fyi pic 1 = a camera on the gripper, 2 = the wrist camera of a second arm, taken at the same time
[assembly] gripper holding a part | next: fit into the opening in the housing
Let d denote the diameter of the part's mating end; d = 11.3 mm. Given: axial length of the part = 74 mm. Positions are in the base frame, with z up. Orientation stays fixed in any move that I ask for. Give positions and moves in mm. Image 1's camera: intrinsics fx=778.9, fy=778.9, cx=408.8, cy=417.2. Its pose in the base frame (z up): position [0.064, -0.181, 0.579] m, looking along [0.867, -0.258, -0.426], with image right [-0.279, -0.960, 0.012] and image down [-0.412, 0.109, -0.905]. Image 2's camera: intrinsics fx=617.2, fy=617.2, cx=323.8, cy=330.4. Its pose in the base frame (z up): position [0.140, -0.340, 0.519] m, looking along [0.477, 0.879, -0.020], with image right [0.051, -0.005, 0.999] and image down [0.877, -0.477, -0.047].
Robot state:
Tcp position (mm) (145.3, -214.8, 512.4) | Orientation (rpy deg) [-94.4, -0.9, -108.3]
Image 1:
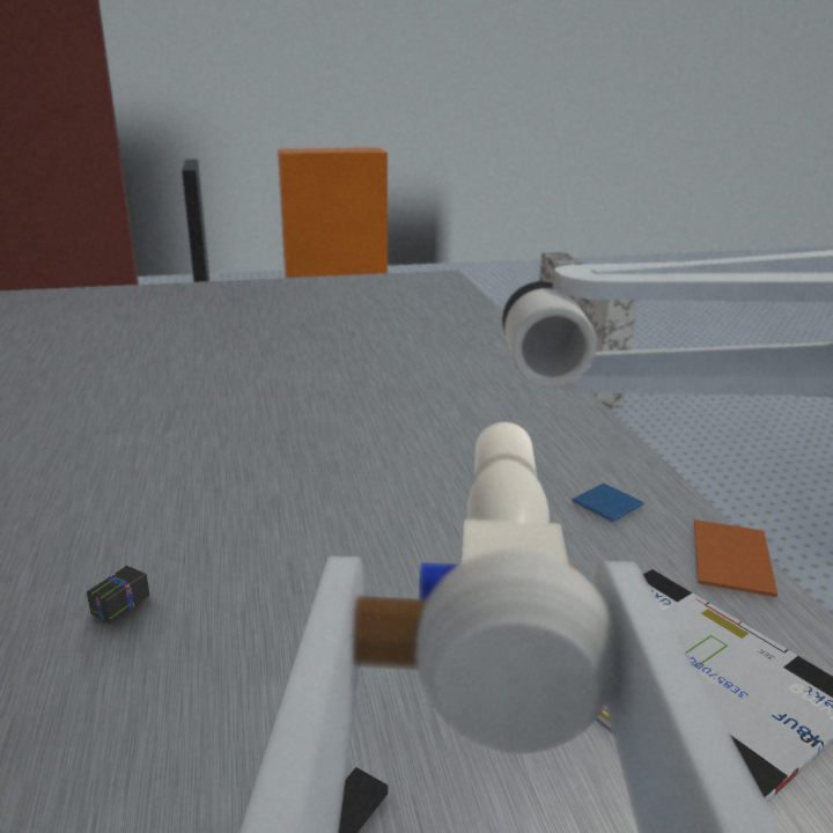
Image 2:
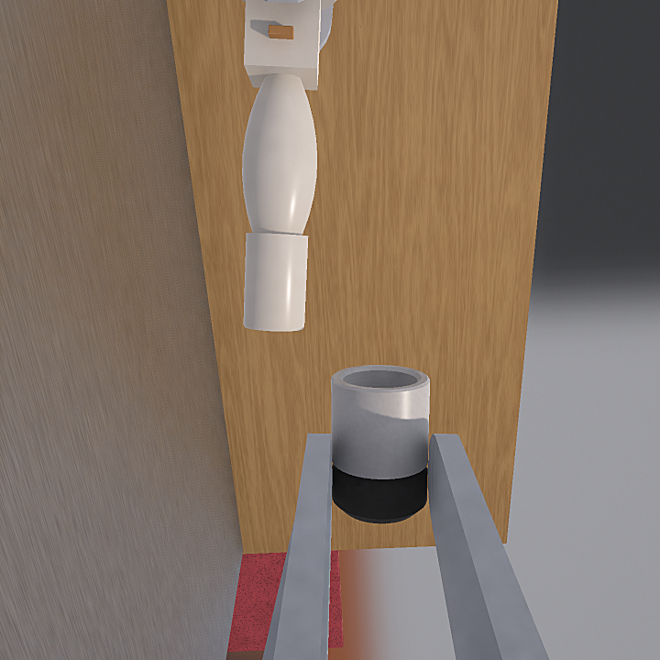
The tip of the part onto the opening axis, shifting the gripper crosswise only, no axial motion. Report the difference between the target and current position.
(-2.2, -9.4, 19.1)
